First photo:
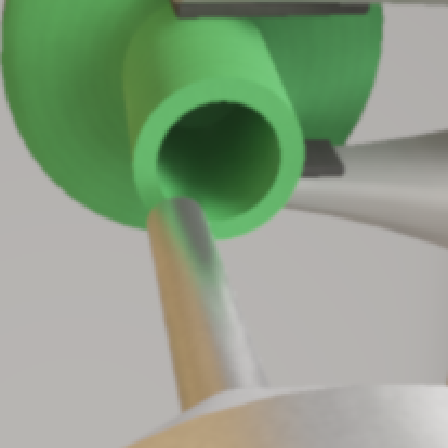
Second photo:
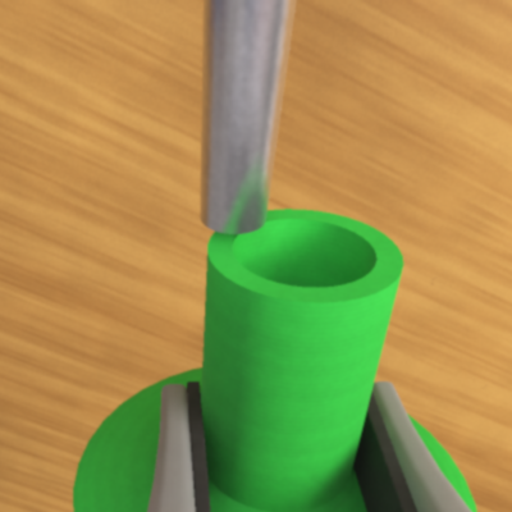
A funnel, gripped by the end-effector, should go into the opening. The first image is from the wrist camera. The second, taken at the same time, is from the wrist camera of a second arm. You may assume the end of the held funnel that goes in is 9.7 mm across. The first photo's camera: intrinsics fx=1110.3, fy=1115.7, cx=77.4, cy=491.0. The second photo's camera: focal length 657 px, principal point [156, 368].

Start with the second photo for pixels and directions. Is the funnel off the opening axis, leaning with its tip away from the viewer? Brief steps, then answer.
If it were straight, the funnel would be seen about 65° from end-on
It's seen about 62° from end-on
Its tail end leans 65 - 62 = 3° toward the viewer, so its tip points away from the viewer
Final answer: yes
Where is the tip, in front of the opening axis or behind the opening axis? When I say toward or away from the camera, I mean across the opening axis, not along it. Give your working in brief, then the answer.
The second photo: tip at [232, 217], opening at [303, 250]
The first photo: tip at [176, 224], opening at [218, 162]
Let g be the gap along the axis, d the offset away from the second photo's camera, and s the offset to the right in the second photo
s ≈ -8.4 mm
In the second photo it looks 2.9 mm out along the axis: 0.89 g + 0.46 d + 0.03 s = 2.9
In the first photo it looks -7.2 mm across the axis (right is positive): -0.88 d + 0.48 s = -7.2
Solving: g = 1.7 mm, d = 3.6 mm
Final answer: behind
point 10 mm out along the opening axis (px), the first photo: [227, 197]
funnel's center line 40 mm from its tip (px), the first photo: [225, 399]
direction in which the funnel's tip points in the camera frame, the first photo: [-0.06, -0.63, 0.77]
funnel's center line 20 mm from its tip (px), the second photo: [246, 32]
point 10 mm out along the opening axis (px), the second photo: [315, 164]
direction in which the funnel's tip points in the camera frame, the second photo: [0.01, 0.75, 0.66]
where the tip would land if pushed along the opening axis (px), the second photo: [232, 230]
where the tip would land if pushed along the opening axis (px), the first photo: [175, 218]
